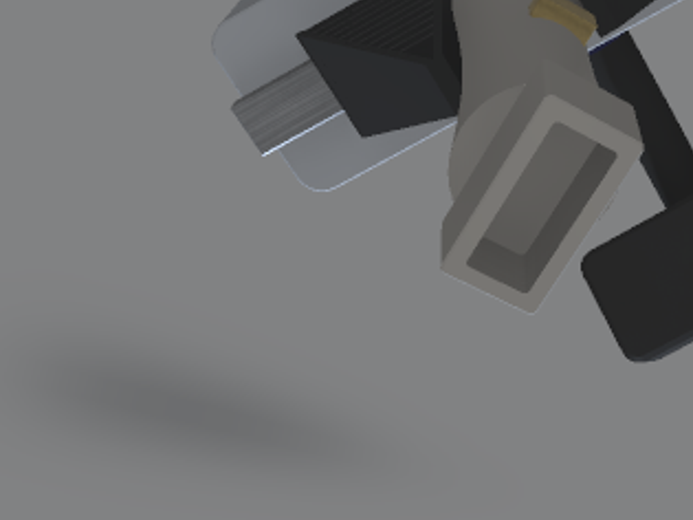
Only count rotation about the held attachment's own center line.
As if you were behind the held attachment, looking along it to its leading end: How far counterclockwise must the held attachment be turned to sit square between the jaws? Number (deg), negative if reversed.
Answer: 30
